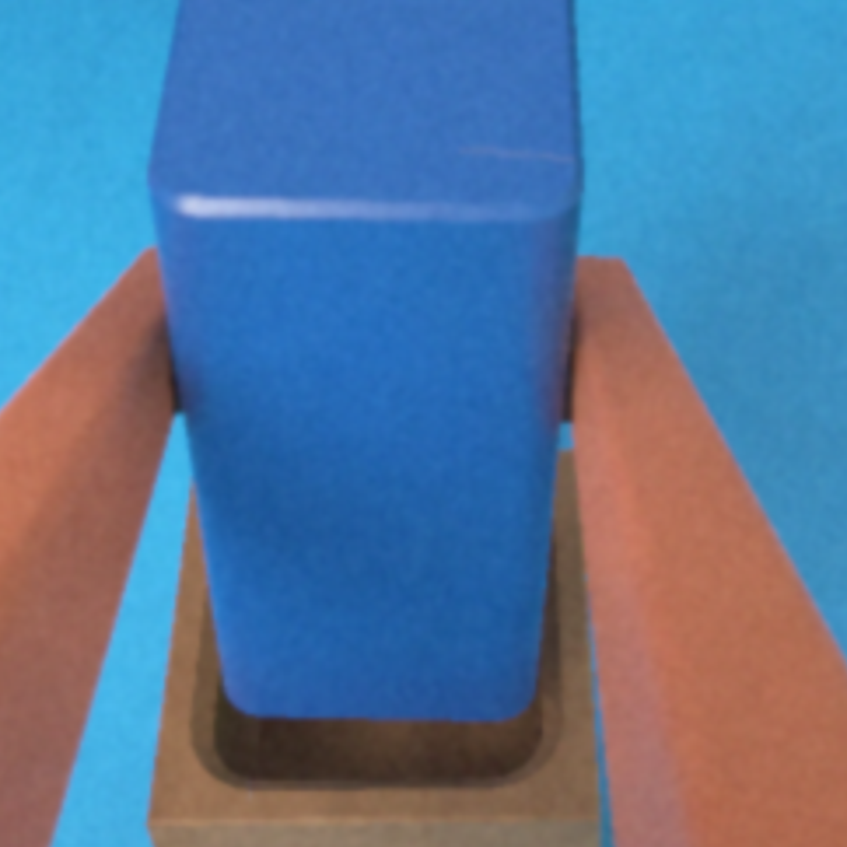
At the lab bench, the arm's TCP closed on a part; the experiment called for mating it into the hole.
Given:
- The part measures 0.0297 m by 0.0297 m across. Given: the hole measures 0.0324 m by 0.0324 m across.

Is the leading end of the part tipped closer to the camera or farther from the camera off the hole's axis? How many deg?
1° farther
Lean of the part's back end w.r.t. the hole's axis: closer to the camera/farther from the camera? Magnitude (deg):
1° closer
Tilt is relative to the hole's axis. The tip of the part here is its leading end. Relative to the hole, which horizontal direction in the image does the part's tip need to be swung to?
Right
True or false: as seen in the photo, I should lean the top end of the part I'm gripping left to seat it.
True
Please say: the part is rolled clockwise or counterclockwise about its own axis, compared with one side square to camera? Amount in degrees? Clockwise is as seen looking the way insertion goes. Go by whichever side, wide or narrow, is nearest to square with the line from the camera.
3° clockwise
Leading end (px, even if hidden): [384, 584]
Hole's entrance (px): [379, 620]
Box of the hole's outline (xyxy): [204, 485, 544, 772]
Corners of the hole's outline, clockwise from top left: [235, 490], [534, 485], [544, 768], [204, 772]
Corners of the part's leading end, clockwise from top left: [256, 465], [523, 470], [528, 718], [229, 711]
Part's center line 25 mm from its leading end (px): [381, 435]
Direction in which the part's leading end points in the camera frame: [-0.01, 0.70, 0.72]
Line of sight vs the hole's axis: 32°
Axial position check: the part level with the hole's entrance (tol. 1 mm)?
No
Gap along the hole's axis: 5.2 mm
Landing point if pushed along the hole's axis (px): [387, 612]
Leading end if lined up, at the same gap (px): [376, 592]
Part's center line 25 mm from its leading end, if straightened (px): [367, 432]
